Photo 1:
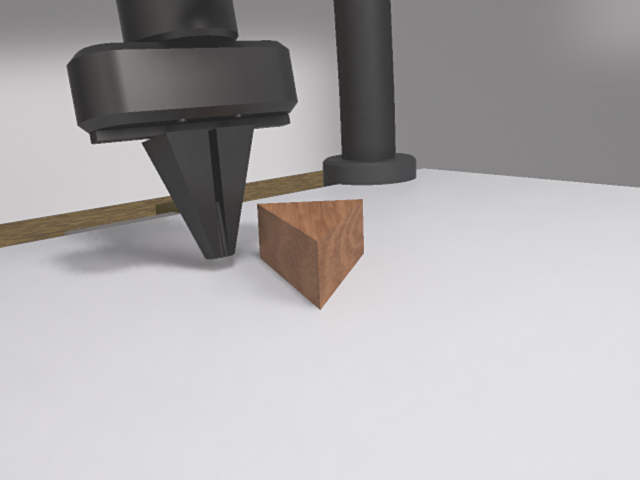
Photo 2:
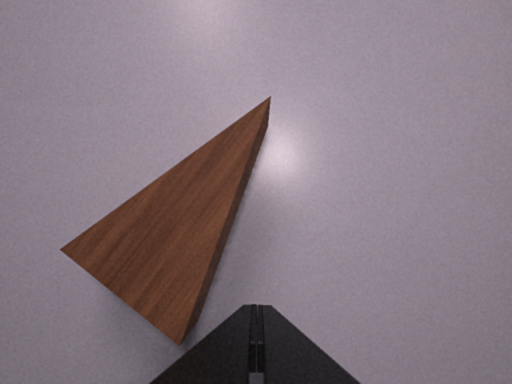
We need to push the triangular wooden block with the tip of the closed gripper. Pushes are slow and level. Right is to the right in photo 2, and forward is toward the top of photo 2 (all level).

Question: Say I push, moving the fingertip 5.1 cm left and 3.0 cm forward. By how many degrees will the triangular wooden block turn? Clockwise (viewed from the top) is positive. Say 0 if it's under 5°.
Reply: 45
